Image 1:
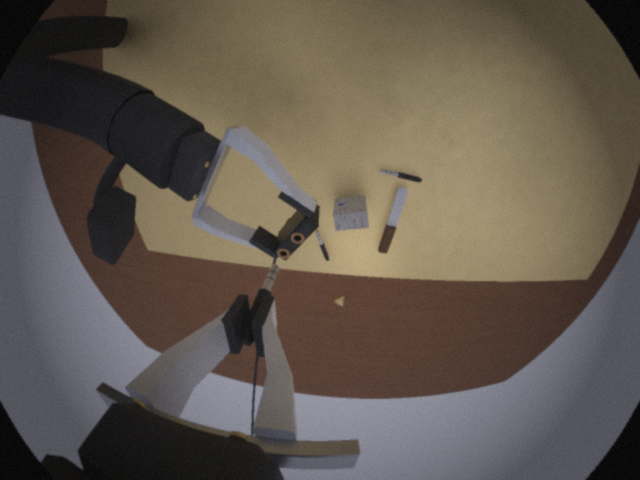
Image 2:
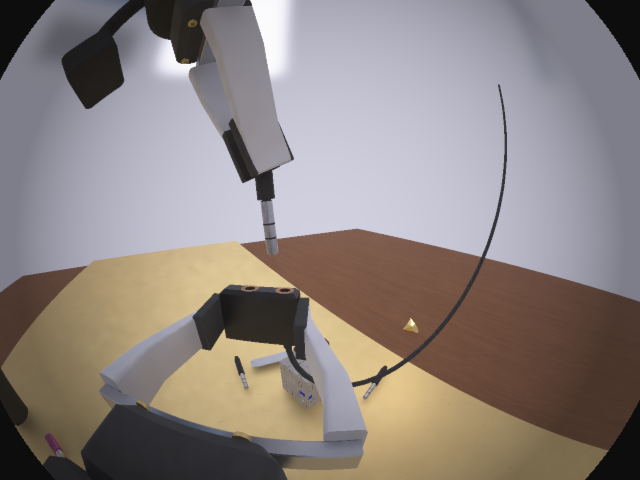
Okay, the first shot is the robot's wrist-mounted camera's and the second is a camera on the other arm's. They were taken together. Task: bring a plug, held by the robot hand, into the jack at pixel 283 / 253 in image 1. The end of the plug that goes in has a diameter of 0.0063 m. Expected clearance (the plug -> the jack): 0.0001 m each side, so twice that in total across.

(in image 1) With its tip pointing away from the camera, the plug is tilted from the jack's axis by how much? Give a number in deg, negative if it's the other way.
7
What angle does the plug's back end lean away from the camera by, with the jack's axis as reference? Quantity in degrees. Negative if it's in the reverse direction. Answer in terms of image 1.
-7
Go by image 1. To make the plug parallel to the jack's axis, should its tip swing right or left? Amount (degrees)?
left, 5°
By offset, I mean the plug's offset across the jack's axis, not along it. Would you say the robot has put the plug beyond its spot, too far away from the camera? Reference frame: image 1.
No
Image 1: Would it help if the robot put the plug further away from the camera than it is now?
Yes
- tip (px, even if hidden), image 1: [275, 266]
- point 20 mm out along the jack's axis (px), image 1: [279, 270]
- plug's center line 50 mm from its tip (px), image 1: [256, 316]
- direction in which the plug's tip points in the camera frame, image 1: [0.08, -0.51, 0.86]
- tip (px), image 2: [273, 254]
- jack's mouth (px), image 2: [284, 290]
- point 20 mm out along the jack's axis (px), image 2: [283, 257]
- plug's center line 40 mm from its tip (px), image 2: [264, 180]
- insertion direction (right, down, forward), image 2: [-0.01, 0.99, 0.12]
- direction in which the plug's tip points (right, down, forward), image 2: [0.08, 0.97, 0.24]
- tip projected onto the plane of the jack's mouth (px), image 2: [274, 293]
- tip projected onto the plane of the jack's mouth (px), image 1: [280, 247]
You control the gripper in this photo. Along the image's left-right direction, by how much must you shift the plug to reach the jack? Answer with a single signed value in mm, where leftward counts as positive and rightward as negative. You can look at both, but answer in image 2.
-5.9 mm
